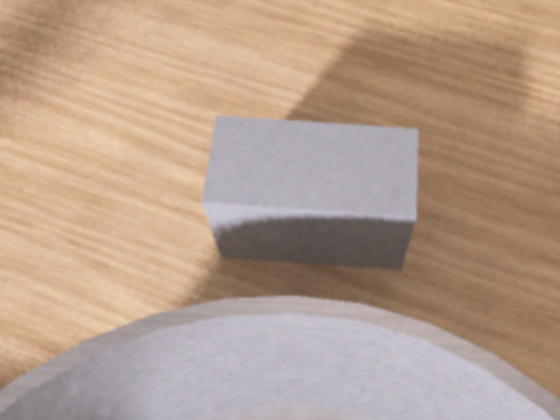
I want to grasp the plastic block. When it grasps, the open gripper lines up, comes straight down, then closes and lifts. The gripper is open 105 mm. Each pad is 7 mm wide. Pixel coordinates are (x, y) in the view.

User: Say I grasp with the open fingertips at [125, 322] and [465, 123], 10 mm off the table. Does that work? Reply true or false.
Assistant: true
